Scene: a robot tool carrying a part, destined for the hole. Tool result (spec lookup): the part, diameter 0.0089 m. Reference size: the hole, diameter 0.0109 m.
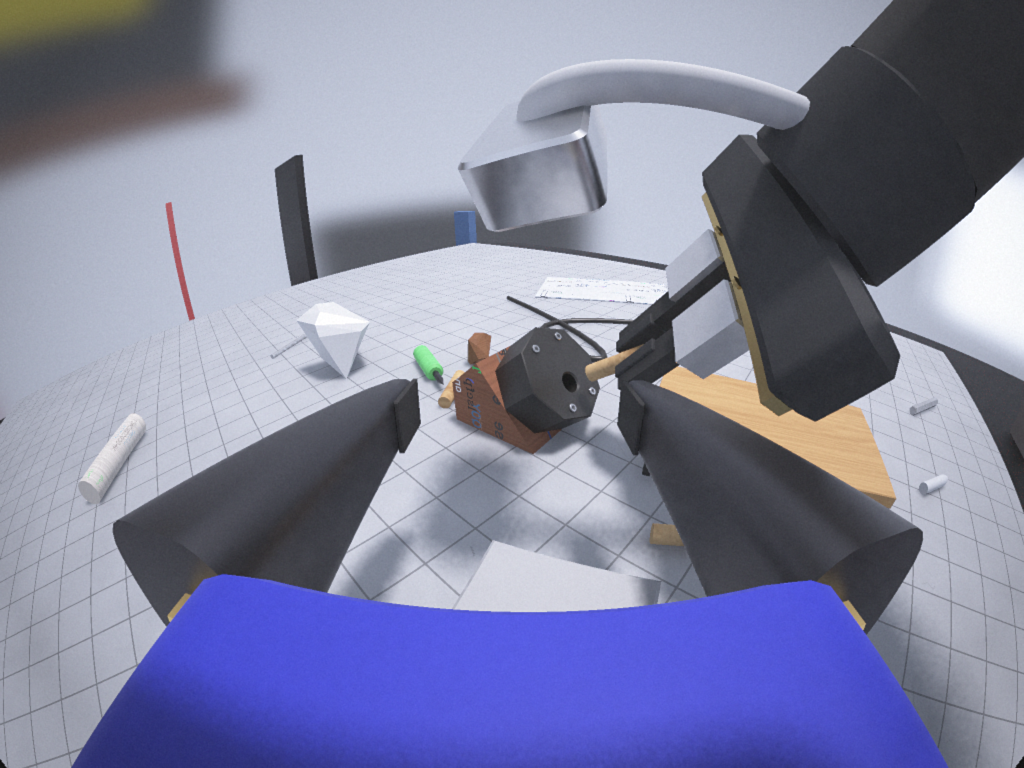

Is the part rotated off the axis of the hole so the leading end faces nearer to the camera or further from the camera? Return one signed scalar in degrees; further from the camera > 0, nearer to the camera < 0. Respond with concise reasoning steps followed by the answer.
If it were straight, the part would be seen about 53° from end-on
It's seen about 59° from end-on
Its tail end leans 59 - 53 = 6° further from the camera, so its leading end points nearer to the camera
Answer: -6
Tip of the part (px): (590, 373)
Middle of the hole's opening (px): (570, 382)
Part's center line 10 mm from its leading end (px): (606, 367)
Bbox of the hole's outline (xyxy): [563, 372, 578, 391]
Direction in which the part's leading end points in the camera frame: [-0.69, 0.28, 0.66]
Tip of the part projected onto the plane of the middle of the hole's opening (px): (574, 382)
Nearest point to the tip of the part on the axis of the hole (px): (587, 373)
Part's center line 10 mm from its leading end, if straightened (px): (604, 365)
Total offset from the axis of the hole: 2.6 mm
